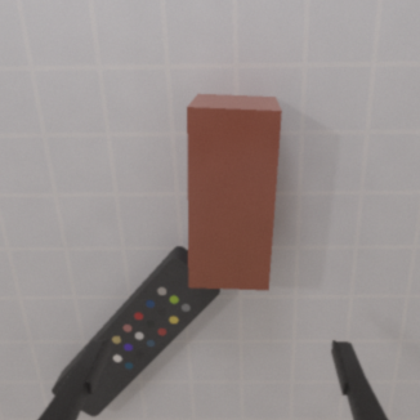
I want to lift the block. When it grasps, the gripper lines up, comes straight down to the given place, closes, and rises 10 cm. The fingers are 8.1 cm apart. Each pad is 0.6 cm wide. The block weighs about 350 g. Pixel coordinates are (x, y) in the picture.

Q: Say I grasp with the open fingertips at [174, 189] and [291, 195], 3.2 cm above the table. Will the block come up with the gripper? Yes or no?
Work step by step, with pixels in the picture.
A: Way in: clear.
The fingers overlap it by 2.5 cm from their tips.
Width at the pads: 5.4 cm
Once gripped, the pads press on it head-on.
Weight: about 350 g
Center of mass: [232, 190], 0.1 cm horizontally from the middle of where it's gripped
The pads can hold that.
Answer: Yes
